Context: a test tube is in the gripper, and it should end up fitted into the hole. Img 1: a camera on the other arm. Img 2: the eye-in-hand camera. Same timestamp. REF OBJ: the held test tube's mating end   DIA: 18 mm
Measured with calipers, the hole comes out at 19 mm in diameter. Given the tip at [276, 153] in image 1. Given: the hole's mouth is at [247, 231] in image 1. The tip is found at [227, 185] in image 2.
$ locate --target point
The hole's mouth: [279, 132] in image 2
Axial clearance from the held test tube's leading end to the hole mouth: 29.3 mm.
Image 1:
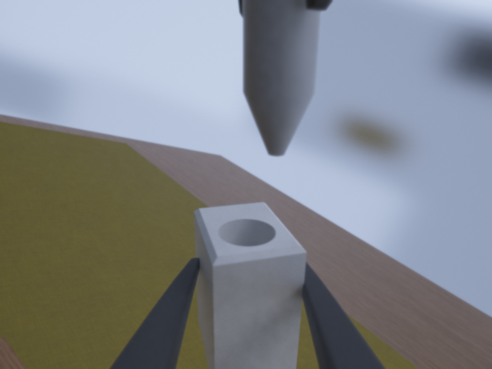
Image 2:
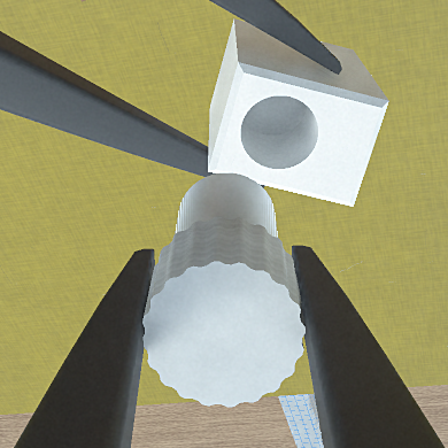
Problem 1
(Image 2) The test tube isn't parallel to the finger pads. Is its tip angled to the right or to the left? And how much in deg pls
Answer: right, 1°
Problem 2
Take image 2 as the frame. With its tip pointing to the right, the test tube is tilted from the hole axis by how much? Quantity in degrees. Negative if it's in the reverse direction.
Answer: 1
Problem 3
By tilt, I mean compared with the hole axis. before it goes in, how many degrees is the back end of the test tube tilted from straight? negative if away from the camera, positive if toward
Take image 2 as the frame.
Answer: +2°
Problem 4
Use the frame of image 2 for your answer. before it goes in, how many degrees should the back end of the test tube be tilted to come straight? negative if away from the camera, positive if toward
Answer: -2°
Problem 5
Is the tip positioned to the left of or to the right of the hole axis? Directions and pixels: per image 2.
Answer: left
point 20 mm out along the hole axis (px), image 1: [248, 173]
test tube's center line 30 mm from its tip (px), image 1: [280, 31]
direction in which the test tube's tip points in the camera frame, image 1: [0.00, 0.92, 0.39]
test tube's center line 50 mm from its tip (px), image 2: [224, 316]
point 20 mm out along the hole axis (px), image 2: [286, 164]
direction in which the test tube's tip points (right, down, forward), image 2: [0.00, -0.24, 0.97]
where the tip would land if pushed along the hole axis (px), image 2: [226, 136]
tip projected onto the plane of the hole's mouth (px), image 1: [271, 248]
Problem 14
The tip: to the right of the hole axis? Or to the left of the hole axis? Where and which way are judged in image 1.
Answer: right
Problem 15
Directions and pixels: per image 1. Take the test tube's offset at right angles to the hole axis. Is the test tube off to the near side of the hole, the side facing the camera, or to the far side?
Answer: near
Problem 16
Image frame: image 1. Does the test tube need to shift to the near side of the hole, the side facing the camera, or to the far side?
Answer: far
